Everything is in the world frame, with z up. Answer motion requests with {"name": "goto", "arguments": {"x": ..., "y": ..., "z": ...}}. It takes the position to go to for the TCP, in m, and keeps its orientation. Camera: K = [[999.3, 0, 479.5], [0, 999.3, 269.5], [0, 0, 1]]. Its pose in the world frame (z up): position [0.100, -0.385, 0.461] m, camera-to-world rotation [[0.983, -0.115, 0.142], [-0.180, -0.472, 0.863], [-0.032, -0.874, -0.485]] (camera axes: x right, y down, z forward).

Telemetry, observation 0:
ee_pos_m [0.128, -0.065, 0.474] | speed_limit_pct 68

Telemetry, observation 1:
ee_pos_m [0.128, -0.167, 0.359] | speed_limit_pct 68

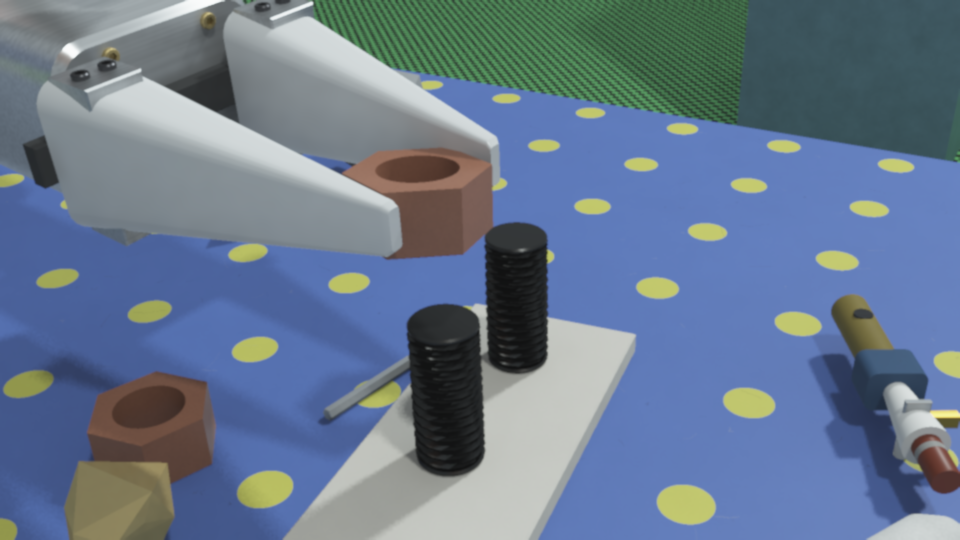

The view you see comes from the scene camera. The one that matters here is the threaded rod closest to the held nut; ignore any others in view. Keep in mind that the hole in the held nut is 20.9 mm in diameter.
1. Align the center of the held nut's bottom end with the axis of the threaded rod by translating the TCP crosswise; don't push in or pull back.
{"name": "goto", "arguments": {"x": 0.132, "y": -0.171, "z": 0.359}}
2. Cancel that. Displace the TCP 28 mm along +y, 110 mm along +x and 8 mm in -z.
{"name": "goto", "arguments": {"x": 0.238, "y": -0.139, "z": 0.351}}
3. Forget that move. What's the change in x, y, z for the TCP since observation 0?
[0.000, -0.102, -0.115]
